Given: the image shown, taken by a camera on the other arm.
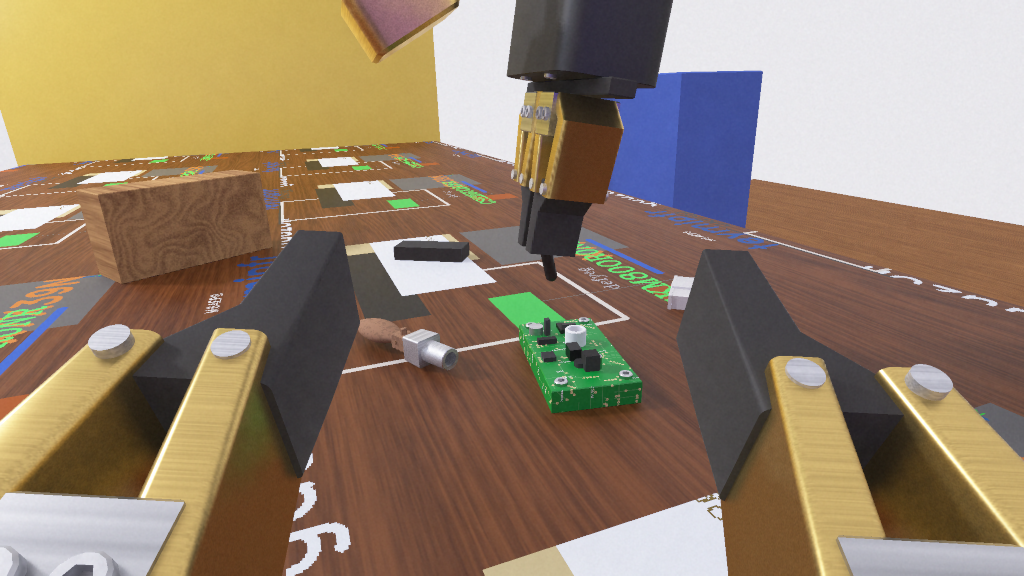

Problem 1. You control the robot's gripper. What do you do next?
Swing the gripped cylinder's top 11° to the right and 3° further from the camera, pivoting on its tip. Shift the gripped cylinder 11 mm to the right and 3 mm further from the camera. Then push it straight in.
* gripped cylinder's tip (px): [552, 280]
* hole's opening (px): [575, 328]
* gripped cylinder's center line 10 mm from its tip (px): [548, 261]
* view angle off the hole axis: 66°
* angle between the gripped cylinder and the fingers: 21°
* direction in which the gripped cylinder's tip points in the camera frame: [0.22, 0.91, 0.36]
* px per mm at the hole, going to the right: 2.1
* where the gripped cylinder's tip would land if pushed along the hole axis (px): [552, 331]
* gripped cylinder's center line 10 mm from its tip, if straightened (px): [552, 260]
